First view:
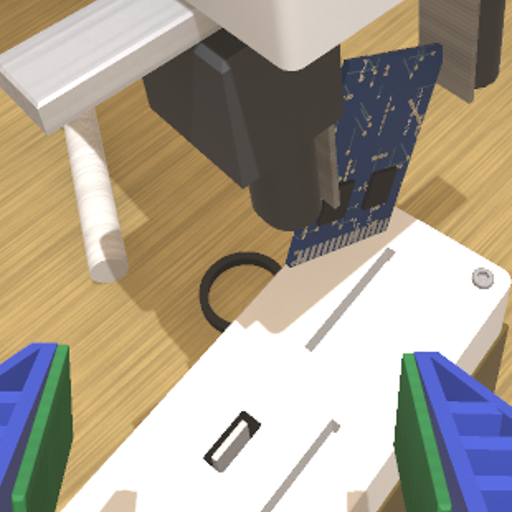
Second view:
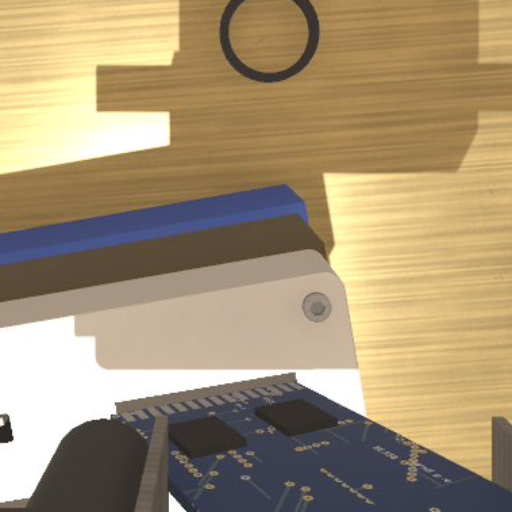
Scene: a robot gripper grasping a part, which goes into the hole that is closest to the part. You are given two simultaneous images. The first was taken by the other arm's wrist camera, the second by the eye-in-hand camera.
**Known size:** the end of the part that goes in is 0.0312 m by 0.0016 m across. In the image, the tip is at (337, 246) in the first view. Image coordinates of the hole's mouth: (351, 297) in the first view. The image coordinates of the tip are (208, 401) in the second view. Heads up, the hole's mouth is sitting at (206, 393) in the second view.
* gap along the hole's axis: 14 mm
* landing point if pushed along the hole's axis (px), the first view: (338, 283)
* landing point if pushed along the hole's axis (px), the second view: (208, 367)
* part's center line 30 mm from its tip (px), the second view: (322, 483)
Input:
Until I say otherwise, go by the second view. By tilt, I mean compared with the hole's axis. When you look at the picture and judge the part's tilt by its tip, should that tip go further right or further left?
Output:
The tip should go further right.
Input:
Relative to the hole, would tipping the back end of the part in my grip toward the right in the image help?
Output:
No
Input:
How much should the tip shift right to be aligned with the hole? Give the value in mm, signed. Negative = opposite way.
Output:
0
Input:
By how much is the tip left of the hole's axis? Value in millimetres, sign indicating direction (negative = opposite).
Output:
0
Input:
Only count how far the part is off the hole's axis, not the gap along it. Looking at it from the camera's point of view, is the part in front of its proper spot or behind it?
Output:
front
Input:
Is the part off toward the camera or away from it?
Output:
toward
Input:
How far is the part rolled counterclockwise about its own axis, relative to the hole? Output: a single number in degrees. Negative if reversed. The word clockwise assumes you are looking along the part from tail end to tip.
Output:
-10
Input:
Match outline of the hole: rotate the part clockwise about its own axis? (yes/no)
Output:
no
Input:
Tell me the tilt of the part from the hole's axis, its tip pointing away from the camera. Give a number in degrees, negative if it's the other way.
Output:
5
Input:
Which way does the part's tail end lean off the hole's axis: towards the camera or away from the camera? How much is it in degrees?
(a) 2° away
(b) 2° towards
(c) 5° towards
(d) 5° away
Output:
c
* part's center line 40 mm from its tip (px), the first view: (388, 84)
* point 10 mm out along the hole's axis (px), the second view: (205, 419)
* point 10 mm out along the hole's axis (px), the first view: (351, 272)
